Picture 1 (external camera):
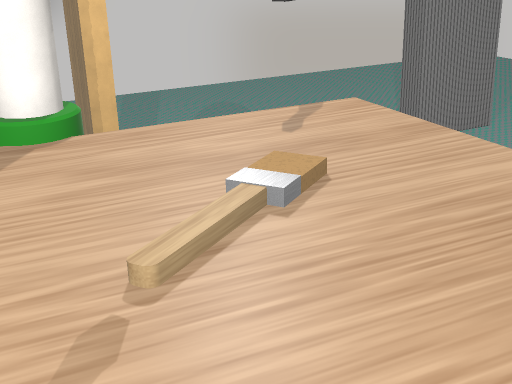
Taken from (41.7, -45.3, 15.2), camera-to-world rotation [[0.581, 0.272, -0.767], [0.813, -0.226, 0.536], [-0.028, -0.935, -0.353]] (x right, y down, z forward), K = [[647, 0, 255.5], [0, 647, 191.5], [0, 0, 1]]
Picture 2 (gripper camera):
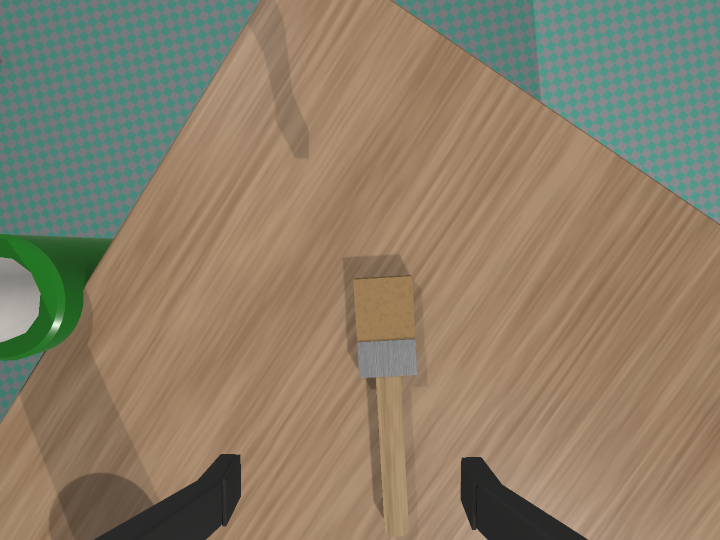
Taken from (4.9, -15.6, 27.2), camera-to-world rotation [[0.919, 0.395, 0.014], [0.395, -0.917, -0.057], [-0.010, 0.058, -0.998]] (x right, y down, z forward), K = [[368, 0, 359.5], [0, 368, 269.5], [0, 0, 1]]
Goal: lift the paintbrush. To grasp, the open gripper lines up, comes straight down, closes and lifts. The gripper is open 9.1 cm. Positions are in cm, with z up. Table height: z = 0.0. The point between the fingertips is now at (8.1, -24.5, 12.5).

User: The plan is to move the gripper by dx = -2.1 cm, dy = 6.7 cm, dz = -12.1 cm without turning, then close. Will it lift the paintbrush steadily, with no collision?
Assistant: Yes

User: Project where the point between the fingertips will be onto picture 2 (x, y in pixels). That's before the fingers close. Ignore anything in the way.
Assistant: (365, 282)

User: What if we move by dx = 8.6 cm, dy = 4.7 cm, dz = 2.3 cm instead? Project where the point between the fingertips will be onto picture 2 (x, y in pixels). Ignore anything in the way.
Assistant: (627, 491)

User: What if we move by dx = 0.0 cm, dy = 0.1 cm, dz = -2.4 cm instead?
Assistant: (353, 443)

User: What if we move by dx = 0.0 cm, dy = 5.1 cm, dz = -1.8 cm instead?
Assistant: (396, 352)

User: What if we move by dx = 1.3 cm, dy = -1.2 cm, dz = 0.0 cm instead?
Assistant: (367, 513)
